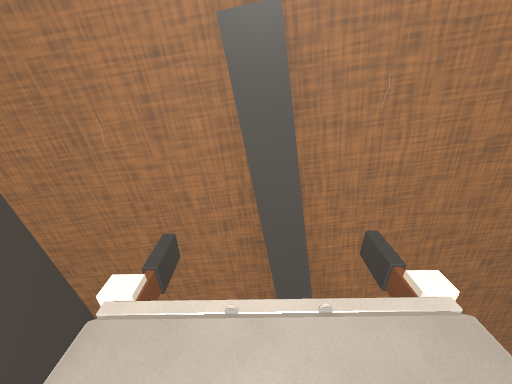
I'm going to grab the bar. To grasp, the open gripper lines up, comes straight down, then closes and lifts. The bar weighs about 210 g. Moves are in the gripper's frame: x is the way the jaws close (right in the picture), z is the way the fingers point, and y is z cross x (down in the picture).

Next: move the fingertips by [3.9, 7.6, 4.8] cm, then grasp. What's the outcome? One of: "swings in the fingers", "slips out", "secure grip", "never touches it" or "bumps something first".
swings in the fingers

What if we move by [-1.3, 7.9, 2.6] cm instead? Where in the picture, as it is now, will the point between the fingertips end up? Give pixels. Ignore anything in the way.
[252, 296]

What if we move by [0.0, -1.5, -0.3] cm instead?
[270, 225]

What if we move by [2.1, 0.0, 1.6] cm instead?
[300, 227]

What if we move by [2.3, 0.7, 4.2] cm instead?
[295, 215]
